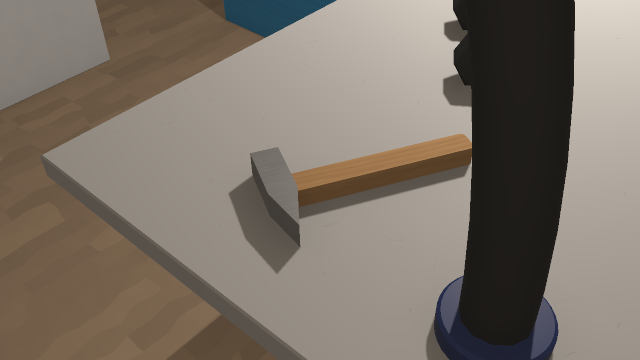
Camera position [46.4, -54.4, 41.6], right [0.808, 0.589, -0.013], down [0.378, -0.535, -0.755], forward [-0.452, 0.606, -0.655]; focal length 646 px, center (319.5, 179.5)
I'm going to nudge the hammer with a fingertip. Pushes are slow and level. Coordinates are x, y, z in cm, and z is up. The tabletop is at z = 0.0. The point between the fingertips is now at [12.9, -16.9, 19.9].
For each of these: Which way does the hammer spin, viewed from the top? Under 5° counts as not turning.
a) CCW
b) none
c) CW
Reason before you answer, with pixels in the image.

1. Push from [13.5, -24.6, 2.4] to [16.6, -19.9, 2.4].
Center of mass: [288, 186]
Path: [225, 193] to [284, 178]
Looking along the push, its line passes 0.1 cm left of the center of mass.
That leaves almost no lever to turn it.
Answer: b
